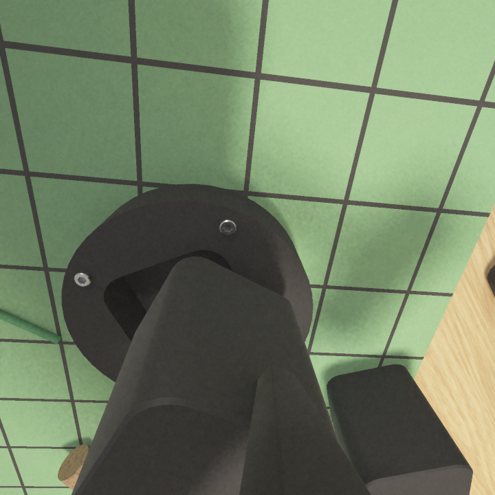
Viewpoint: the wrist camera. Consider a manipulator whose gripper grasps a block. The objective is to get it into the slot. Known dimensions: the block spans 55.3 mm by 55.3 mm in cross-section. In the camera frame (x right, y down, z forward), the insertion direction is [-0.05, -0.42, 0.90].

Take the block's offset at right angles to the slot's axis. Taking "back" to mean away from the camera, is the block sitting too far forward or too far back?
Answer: too far forward

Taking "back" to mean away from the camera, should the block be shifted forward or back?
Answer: back

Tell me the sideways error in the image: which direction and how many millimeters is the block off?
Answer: Right, 13.5 mm

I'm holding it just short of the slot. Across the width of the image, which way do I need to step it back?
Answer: To the left.

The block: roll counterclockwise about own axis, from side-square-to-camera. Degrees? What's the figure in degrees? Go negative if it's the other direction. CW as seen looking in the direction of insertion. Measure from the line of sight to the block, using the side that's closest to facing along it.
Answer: -27
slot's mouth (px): (184, 317)
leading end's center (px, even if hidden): (213, 326)
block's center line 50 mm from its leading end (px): (207, 443)
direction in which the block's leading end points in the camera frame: [-0.07, -0.42, 0.91]
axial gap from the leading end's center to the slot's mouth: 12.7 mm
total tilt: 1 deg
